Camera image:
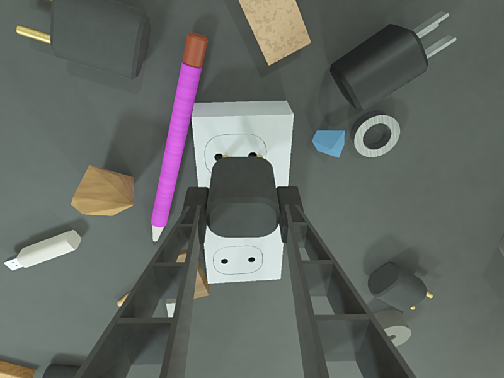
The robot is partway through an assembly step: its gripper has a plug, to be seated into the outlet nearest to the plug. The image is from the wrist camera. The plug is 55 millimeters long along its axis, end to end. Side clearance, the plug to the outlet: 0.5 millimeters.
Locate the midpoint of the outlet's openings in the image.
[235, 156]

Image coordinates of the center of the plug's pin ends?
[242, 157]

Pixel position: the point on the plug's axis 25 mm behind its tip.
[242, 182]

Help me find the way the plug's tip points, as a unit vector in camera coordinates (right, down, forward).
[-0.02, -0.56, 0.83]

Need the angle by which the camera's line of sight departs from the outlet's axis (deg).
29

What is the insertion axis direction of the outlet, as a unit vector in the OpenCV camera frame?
[-0.08, -0.55, 0.83]

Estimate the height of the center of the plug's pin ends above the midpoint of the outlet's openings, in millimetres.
0.8

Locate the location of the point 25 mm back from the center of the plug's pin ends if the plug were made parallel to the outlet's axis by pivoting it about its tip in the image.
[245, 181]

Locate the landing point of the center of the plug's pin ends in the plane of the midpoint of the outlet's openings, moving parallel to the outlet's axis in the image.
[242, 156]

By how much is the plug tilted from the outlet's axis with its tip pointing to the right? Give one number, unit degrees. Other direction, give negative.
+3

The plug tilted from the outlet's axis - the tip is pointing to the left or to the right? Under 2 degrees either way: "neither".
Right

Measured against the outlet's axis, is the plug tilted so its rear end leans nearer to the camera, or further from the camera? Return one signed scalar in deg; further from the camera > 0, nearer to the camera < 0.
0

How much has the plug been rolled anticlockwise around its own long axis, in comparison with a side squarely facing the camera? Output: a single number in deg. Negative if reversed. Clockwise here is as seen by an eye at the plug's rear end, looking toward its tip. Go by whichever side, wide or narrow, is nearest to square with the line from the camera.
0

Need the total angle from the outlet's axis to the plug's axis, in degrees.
3
